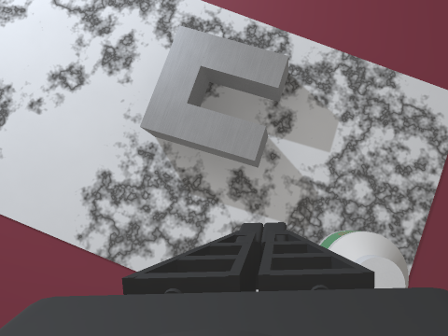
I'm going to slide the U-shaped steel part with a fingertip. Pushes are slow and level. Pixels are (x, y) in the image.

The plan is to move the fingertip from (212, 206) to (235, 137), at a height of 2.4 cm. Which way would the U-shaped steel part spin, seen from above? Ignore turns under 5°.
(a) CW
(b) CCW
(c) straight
b
